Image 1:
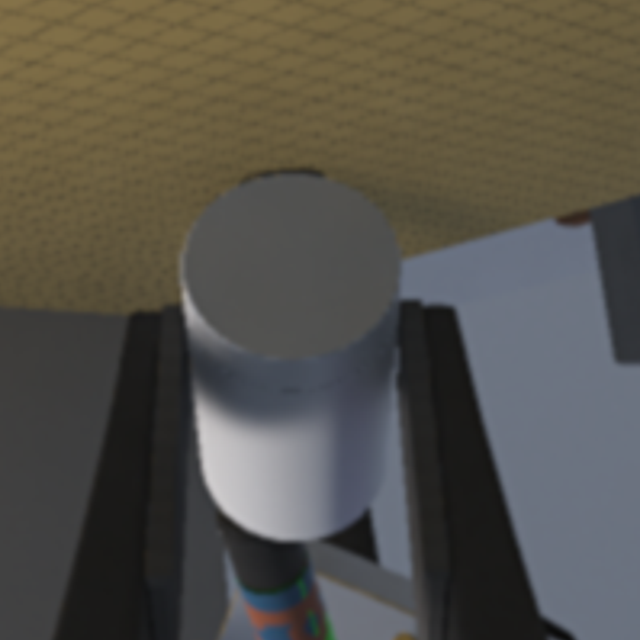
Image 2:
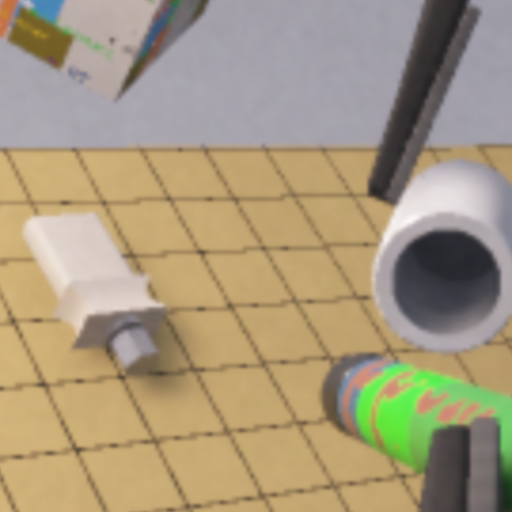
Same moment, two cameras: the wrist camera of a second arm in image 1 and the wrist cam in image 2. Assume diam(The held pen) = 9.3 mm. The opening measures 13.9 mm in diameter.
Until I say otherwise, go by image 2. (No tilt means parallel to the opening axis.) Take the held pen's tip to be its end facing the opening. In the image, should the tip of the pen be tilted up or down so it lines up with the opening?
up
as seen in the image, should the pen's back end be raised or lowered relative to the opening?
it should be lowered.
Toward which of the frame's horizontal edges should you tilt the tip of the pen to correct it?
Toward the top edge
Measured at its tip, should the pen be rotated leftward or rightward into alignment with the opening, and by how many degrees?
Rightward, 18°
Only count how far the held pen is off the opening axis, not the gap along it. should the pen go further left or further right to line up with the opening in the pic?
further right
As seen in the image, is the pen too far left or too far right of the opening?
Too far left
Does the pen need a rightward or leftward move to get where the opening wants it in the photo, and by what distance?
Rightward, 8.0 mm
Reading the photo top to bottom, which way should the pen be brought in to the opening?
Toward the top
